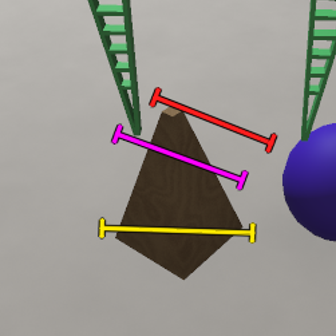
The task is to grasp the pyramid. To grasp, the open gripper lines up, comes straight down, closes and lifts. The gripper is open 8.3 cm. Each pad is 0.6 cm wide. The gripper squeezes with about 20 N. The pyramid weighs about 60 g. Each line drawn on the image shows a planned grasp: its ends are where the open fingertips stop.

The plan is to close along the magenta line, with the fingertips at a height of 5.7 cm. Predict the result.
It's held firmly, and lifts cleanly.
